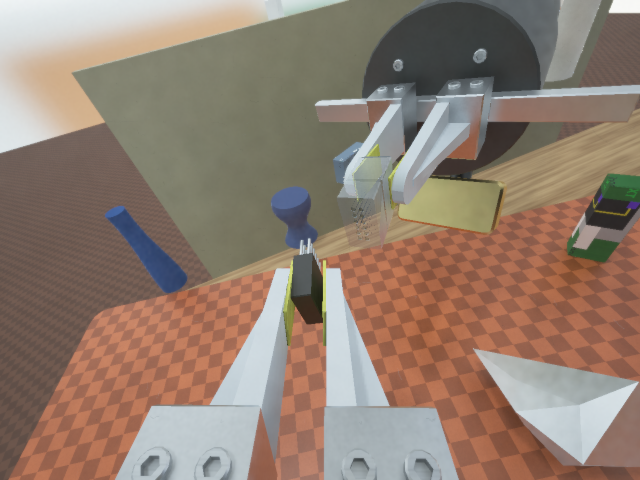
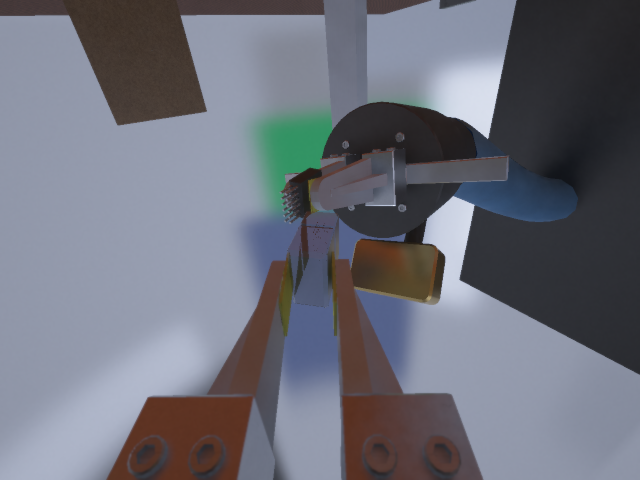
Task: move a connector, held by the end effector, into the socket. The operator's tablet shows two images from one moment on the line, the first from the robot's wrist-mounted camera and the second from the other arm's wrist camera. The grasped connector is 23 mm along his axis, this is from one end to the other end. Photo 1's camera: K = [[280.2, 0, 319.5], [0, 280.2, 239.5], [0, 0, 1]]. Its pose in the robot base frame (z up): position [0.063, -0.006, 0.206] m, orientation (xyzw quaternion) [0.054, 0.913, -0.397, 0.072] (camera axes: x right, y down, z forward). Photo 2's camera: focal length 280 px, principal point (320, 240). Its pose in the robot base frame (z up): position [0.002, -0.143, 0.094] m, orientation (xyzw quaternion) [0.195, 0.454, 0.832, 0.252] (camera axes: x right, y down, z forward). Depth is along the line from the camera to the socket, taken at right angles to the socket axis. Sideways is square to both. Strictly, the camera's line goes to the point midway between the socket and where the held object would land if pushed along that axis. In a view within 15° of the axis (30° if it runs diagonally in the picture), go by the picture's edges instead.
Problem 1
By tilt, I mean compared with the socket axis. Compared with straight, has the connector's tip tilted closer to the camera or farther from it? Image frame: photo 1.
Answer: Farther from the camera.

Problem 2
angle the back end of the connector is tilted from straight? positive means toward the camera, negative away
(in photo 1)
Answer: +10°

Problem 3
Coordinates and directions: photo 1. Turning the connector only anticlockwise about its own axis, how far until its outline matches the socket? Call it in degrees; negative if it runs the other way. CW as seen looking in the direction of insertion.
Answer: 1

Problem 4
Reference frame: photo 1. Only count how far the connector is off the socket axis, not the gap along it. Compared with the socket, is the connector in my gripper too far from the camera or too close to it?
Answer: It's too far from the camera.

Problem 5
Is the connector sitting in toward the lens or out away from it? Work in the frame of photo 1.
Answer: out

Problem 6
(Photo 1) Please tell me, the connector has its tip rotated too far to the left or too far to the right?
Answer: Too far to the left.

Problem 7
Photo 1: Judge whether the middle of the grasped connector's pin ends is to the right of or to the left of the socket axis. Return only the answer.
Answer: Left

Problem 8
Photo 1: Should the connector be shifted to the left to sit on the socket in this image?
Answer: No

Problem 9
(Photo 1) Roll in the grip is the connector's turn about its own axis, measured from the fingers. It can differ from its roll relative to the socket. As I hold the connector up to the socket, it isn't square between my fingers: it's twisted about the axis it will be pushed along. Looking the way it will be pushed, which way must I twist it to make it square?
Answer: Clockwise

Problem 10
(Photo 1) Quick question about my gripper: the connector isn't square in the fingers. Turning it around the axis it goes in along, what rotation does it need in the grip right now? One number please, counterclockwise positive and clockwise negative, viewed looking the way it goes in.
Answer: -14°

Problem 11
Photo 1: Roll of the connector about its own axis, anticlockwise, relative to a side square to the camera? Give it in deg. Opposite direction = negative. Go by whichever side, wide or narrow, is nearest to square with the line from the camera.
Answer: 18
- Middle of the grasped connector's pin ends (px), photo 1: (311, 252)
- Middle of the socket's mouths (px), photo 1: (360, 225)
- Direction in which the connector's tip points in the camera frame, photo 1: [0.01, -0.72, 0.69]
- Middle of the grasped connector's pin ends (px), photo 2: (285, 208)
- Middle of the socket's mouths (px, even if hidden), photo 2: (323, 238)
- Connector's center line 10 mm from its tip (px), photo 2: (300, 197)
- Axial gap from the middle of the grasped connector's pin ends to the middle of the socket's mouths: 8.5 mm
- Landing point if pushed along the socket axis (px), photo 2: (278, 219)
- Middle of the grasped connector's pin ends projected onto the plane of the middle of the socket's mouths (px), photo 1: (320, 235)

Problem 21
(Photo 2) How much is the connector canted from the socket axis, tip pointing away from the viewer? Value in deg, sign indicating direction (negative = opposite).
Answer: 11

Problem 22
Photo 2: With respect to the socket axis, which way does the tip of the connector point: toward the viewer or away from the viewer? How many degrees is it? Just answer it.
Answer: Away, 11°
